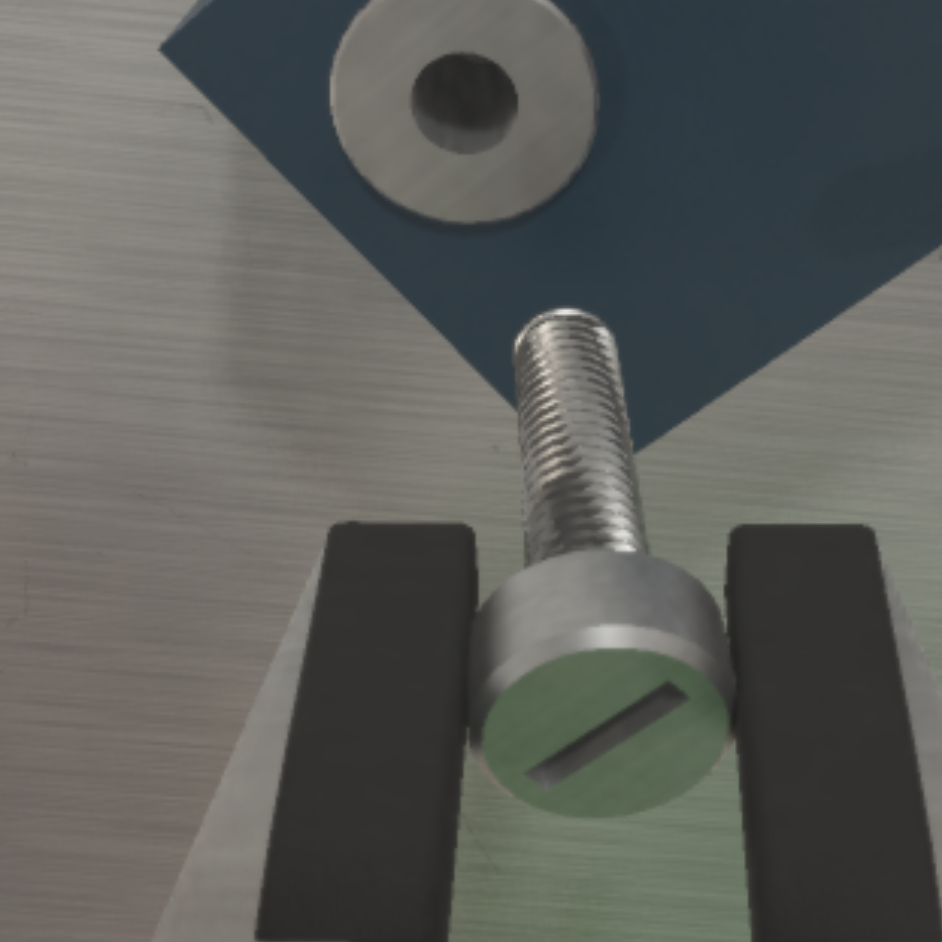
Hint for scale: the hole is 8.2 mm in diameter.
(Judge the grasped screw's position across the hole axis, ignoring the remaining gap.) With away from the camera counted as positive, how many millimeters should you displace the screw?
-15 mm
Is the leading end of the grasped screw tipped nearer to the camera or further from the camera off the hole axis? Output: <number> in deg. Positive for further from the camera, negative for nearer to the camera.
-4
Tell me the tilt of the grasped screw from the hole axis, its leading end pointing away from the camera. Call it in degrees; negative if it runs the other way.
-4
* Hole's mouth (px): (464,104)
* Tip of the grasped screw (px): (565,349)
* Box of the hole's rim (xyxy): [410, 52, 518, 154]
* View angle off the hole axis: 21°
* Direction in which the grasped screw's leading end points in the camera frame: [-0.08, -0.54, 0.84]
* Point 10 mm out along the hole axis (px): (452,153)
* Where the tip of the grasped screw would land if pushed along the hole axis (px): (568,293)
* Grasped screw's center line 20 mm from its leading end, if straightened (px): (557,502)
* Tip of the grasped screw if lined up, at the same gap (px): (453,149)
